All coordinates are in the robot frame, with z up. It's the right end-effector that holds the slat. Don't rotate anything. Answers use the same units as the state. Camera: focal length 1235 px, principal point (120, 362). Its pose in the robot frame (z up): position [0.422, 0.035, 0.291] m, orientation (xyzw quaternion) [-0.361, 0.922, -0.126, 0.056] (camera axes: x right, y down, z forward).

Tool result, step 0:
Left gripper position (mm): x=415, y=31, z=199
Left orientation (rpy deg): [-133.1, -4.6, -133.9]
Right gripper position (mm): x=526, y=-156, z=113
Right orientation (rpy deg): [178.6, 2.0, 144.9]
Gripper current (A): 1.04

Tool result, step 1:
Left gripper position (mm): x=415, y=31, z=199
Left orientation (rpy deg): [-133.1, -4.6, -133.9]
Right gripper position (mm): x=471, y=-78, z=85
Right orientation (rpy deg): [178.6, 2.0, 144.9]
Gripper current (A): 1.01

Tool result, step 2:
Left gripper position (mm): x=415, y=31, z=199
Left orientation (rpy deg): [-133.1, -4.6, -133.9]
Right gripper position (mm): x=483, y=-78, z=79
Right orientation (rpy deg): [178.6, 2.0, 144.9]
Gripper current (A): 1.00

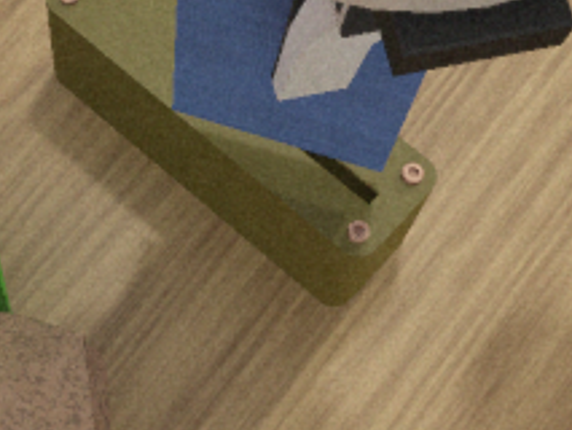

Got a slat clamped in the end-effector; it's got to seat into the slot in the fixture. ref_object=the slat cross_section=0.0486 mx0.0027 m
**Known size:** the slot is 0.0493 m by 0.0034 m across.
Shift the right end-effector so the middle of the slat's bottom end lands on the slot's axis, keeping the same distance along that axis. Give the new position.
x=483, y=-83, z=79
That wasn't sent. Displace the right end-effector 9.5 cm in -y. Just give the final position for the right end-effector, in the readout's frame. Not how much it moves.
x=483, y=-173, z=79
